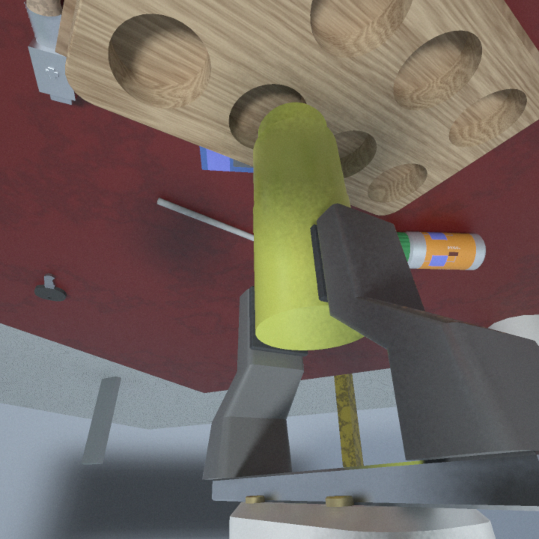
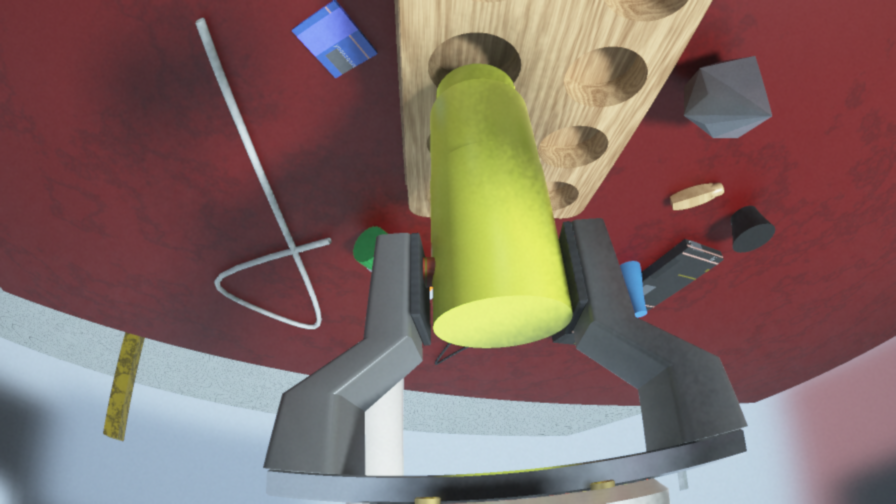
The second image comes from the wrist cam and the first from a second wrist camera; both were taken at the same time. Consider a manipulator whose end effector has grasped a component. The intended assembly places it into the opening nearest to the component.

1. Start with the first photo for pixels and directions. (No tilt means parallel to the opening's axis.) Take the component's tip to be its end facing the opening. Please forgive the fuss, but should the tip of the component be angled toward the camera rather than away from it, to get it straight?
Yes
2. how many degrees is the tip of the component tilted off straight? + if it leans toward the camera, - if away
-7°
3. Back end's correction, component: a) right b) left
a
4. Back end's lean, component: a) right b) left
b
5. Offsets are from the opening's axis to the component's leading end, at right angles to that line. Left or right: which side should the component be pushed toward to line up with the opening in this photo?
left
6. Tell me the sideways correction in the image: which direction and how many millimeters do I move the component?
Left, 8.2 mm
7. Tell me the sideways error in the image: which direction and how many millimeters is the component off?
Right, 8.2 mm
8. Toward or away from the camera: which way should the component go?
Toward the camera
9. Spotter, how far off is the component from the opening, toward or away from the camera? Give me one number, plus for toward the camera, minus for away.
-7.3 mm
